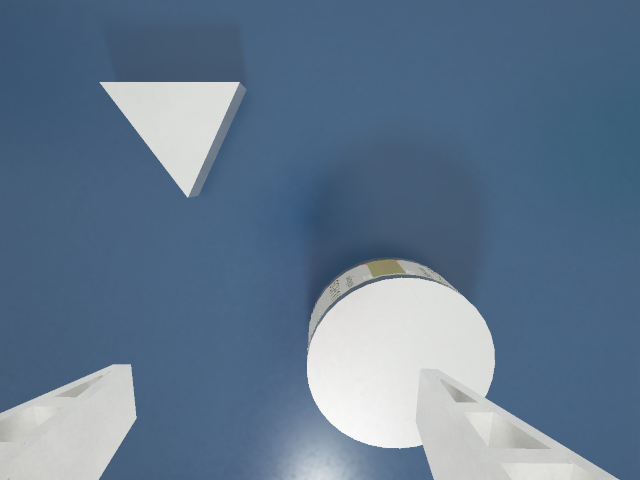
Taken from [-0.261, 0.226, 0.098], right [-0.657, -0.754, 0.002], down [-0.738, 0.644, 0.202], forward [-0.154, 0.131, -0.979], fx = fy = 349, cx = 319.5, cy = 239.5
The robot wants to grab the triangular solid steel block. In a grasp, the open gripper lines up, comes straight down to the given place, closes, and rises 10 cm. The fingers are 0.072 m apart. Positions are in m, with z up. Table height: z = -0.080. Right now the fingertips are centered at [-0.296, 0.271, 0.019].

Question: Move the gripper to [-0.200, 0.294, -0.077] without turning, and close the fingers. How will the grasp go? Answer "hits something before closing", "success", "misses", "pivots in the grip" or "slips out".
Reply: hits something before closing

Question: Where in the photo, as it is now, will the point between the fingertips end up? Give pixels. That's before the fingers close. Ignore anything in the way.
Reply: [132, 164]

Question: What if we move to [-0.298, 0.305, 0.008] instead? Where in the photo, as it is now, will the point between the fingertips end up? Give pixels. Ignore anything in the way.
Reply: [200, 441]
